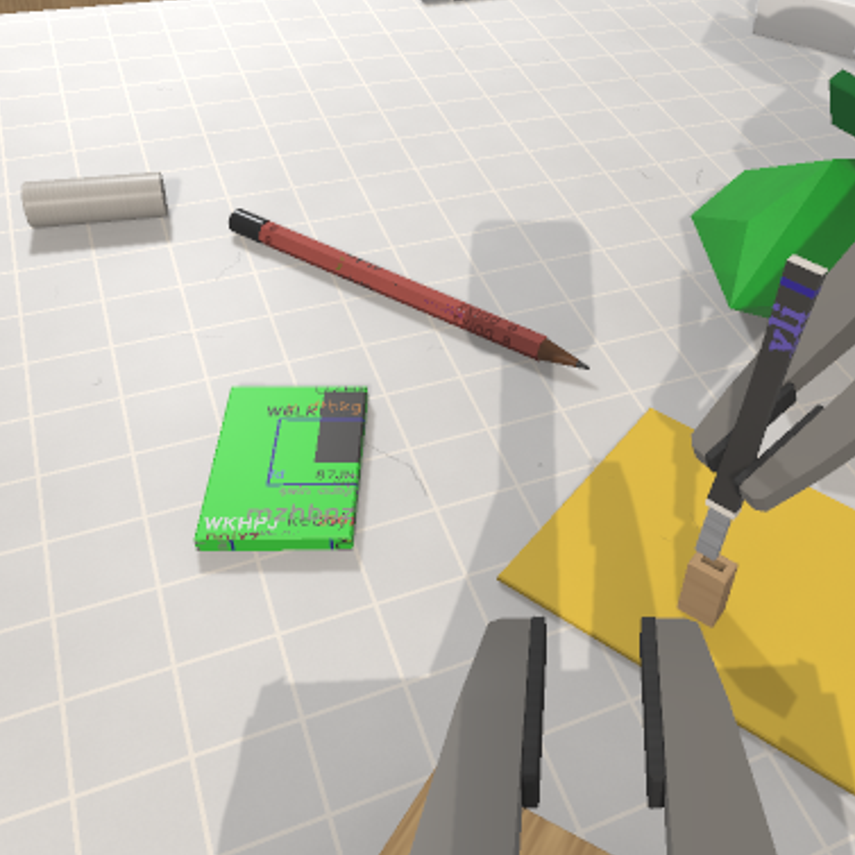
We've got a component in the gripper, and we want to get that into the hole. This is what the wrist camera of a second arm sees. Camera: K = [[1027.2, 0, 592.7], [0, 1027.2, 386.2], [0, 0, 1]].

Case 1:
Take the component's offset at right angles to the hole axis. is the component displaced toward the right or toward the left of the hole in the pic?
toward the left

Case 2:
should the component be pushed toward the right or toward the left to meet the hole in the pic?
toward the right

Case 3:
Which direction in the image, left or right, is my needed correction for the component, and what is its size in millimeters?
Right, 2.2 mm

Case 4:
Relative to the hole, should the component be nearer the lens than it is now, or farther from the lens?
Farther

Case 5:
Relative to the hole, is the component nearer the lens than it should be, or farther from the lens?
Nearer

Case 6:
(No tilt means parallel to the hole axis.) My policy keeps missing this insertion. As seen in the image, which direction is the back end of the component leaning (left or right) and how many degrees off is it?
Right, 3 degrees

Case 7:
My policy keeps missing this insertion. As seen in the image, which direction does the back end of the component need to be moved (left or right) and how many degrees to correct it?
Left, 3 degrees

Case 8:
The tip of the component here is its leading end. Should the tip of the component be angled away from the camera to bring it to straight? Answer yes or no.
yes

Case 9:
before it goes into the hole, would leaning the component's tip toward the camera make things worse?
yes

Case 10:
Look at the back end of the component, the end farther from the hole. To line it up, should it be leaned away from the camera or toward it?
Toward it
